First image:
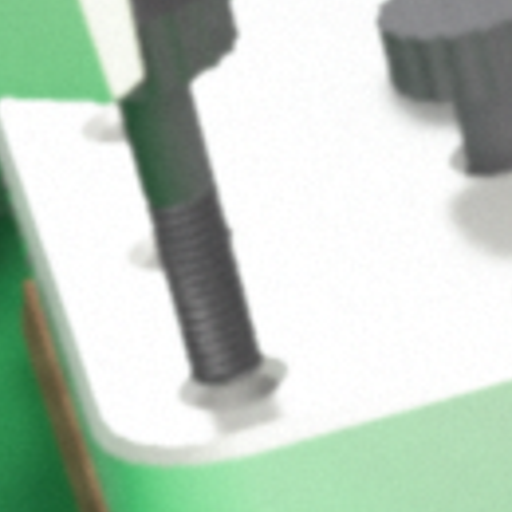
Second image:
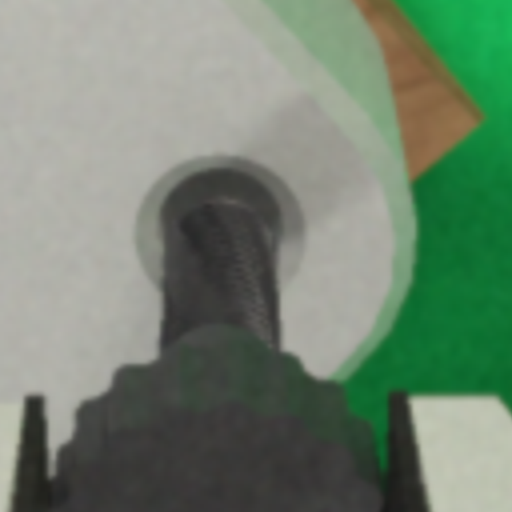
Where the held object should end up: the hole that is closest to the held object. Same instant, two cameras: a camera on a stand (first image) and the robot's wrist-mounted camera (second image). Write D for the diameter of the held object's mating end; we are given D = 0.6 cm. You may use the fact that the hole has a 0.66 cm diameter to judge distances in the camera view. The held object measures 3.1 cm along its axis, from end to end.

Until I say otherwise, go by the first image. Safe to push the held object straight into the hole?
Yes. It's lined up and straight, so push it straight in.
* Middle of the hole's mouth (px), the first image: (232, 382)
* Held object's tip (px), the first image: (227, 368)
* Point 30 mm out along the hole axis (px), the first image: (134, 19)
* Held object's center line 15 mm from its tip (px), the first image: (179, 189)
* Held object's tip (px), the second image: (220, 248)
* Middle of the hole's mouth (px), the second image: (220, 236)
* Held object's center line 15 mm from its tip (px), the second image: (220, 379)
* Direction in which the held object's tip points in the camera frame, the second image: [-0.06, -0.58, 0.81]
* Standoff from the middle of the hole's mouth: 1.1 mm
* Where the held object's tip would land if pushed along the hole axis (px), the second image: (220, 239)
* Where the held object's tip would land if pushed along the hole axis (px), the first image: (231, 382)
